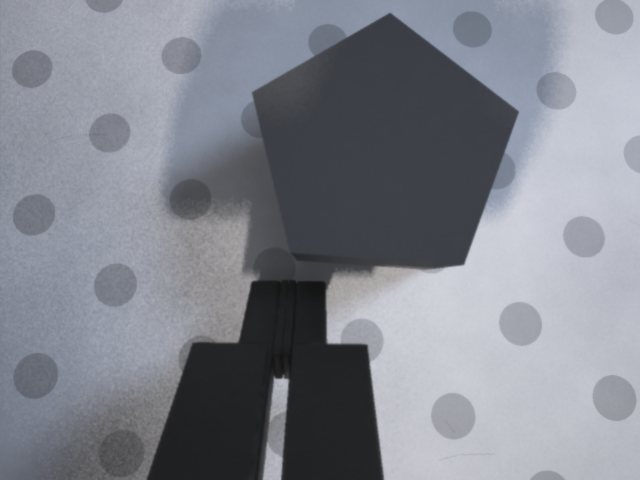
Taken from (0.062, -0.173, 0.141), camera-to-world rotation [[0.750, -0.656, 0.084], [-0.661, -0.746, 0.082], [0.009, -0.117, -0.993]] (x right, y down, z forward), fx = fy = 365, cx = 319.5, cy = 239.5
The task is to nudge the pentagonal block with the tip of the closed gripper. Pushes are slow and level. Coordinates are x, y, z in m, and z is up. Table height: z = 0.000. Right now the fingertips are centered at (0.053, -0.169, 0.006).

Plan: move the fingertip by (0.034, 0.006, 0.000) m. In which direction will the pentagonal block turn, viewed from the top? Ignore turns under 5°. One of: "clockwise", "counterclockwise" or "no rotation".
no rotation

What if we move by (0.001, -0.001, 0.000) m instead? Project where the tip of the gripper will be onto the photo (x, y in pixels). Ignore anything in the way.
(293, 290)
